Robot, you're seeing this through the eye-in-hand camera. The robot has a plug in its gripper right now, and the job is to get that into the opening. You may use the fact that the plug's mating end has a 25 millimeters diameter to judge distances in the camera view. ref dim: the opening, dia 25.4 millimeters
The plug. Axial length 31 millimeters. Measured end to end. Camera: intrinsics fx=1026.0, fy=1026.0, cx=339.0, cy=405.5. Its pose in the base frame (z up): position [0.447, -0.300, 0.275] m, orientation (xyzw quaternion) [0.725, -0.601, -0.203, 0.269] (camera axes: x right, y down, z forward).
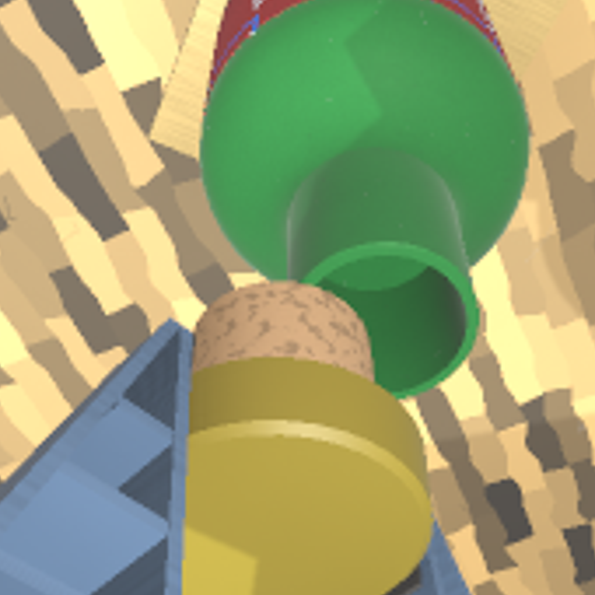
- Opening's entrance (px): (382, 328)
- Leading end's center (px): (280, 352)
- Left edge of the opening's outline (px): (298, 331)
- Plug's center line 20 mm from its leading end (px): (277, 465)
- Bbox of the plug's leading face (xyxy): [190, 281, 369, 415]
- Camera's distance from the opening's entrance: 15.5 cm
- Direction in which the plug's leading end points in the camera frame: [-0.02, -0.70, 0.71]
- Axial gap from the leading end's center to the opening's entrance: 18 mm
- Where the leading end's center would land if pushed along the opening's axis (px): (282, 280)
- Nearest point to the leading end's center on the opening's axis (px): (390, 402)

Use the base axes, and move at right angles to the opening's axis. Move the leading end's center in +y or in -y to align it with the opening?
-y

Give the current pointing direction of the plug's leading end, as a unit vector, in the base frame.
[0.09, 0.01, -1.00]

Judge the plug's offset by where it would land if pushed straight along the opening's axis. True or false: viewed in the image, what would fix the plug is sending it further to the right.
True

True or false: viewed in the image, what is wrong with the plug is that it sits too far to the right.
False

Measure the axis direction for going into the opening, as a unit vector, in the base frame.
[0.00, 0.00, -1.00]

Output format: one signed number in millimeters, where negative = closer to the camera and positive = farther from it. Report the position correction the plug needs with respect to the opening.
9

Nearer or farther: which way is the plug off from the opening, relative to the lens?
Nearer

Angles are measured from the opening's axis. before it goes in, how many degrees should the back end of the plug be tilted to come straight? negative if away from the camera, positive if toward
+5°

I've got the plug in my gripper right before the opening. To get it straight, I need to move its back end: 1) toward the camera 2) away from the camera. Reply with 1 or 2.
1
